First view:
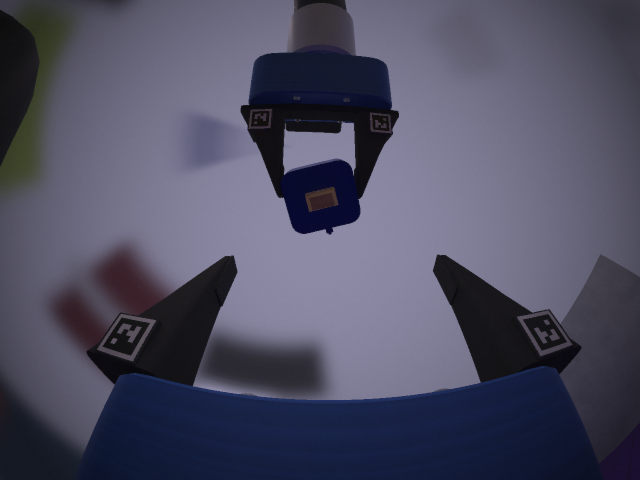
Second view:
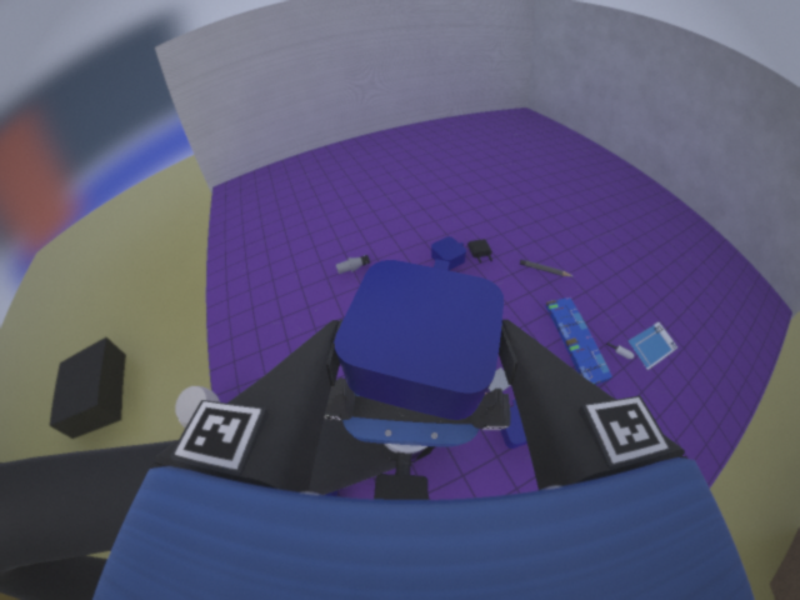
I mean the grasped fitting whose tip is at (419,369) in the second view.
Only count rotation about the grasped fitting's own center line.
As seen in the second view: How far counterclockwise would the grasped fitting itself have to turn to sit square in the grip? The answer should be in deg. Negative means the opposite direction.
15
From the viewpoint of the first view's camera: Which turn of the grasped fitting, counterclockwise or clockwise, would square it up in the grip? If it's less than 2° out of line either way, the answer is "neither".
Clockwise
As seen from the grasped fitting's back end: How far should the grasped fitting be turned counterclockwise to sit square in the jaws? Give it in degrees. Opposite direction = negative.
15
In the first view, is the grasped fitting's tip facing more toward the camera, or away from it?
Toward
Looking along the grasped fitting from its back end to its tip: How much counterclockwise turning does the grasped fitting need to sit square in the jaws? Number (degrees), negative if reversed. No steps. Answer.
15
